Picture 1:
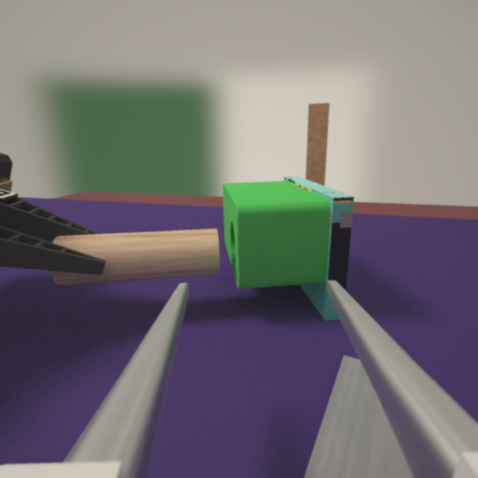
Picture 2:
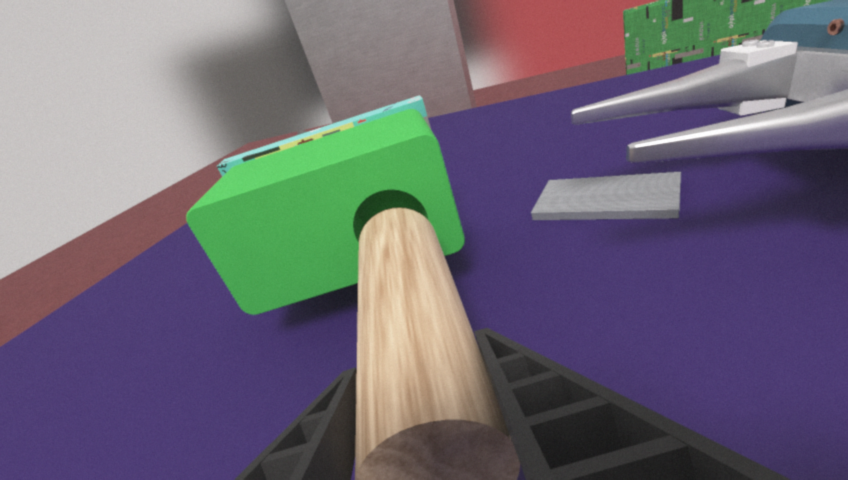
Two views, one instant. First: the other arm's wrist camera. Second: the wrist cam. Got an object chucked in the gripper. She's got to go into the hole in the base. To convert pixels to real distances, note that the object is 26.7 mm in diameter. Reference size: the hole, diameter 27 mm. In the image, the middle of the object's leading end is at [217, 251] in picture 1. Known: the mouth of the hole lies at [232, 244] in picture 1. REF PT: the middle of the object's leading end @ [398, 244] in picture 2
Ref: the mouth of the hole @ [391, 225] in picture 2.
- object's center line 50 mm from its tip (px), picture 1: [128, 256]
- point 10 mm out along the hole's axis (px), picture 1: [215, 245]
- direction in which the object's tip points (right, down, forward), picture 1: [0.99, -0.05, 0.14]
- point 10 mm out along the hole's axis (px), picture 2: [392, 237]
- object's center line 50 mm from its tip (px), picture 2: [414, 338]
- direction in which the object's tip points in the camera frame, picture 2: [-0.12, -0.44, 0.89]
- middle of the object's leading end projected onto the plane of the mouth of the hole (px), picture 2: [396, 233]
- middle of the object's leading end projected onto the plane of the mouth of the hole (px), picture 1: [233, 250]
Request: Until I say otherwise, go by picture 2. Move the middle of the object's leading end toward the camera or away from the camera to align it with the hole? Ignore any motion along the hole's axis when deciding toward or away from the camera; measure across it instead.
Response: toward
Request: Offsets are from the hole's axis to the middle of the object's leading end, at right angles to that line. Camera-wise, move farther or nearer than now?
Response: Nearer
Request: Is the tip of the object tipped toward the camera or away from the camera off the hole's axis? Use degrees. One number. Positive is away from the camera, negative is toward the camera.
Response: 1
